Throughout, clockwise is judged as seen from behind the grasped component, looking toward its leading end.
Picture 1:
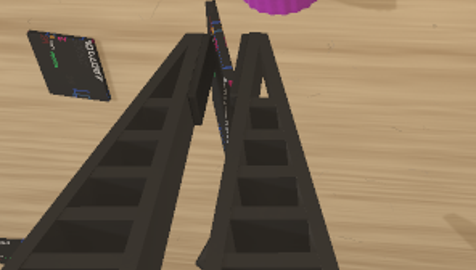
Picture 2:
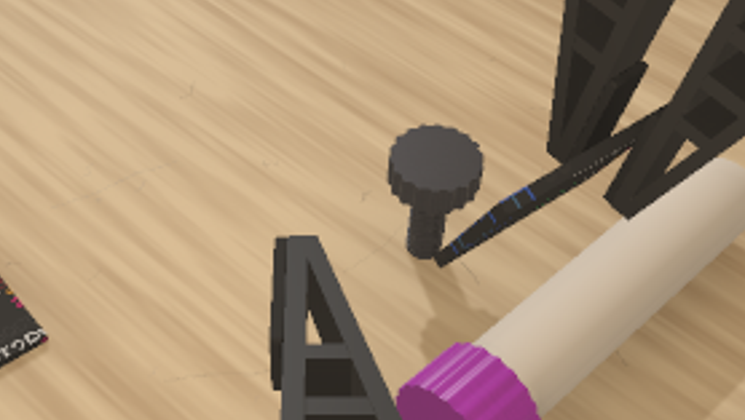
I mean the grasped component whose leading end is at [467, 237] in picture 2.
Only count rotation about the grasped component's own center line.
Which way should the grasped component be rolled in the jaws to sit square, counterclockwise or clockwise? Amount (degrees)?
Clockwise, 18°

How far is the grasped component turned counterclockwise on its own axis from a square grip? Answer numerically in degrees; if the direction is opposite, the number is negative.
18

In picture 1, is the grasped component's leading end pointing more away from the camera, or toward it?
Away
